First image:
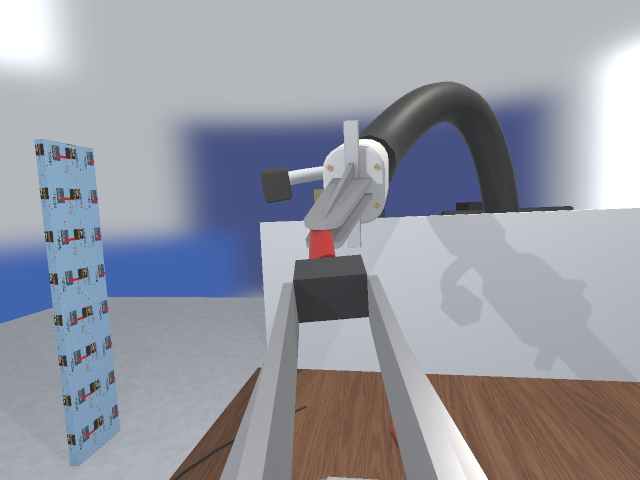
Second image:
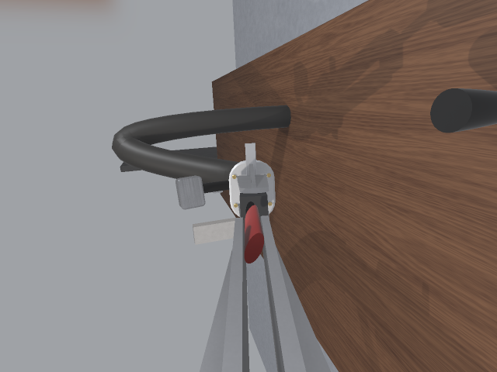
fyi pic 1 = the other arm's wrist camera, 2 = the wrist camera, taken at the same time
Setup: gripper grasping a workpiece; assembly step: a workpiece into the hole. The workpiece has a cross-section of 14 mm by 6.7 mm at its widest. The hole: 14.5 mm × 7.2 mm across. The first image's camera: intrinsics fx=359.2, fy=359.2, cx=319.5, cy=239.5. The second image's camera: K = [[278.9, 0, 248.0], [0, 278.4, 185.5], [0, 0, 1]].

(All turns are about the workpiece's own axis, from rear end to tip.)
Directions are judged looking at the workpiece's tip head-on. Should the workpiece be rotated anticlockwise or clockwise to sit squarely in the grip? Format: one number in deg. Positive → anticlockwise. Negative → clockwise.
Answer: -28
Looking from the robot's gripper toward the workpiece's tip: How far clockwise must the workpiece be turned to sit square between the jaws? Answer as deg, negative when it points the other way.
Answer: -28
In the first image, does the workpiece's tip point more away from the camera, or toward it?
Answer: Toward
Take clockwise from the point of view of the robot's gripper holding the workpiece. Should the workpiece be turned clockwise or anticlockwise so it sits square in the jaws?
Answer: Anticlockwise
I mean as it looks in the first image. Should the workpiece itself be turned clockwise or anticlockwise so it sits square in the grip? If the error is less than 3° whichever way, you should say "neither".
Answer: Clockwise
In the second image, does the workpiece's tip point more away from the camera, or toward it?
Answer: Away
